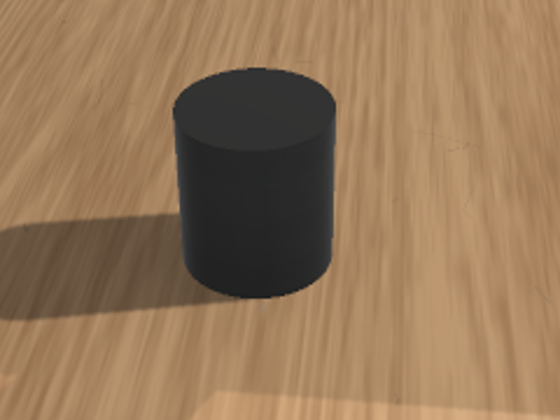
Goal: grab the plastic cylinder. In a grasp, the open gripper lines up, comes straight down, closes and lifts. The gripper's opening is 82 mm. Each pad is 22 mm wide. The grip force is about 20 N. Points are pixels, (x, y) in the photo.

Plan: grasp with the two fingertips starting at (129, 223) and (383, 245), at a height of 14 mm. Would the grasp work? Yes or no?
Yes
